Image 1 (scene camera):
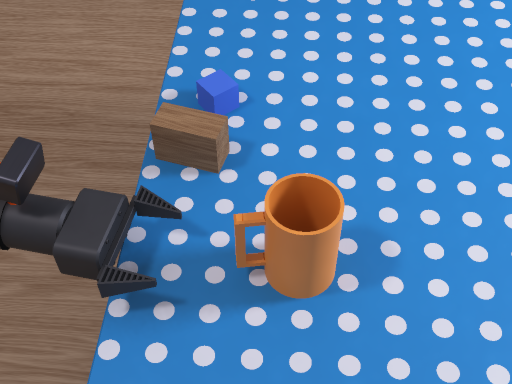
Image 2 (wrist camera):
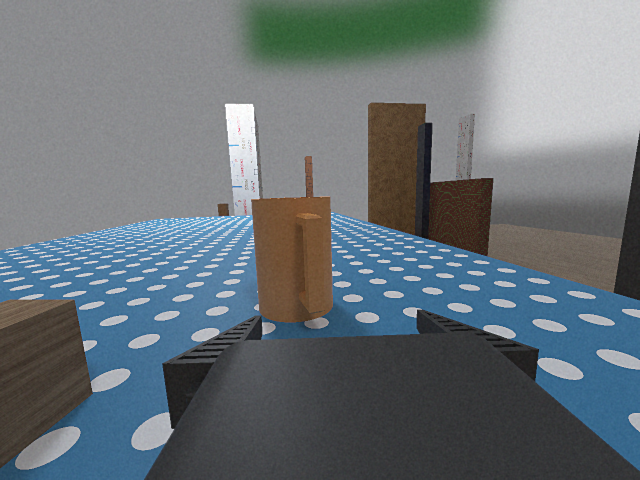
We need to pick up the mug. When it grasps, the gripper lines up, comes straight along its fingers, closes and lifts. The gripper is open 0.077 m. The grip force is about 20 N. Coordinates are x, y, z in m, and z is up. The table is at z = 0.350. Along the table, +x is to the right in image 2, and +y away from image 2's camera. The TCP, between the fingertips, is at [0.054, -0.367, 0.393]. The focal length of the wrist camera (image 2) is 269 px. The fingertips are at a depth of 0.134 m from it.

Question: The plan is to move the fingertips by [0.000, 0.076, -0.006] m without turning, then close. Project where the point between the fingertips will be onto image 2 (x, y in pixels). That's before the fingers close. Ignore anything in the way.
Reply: [332, 282]

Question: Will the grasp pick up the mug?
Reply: Yes

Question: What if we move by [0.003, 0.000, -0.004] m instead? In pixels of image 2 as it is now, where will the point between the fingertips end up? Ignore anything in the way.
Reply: [345, 329]

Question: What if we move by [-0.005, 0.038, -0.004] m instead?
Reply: [327, 300]
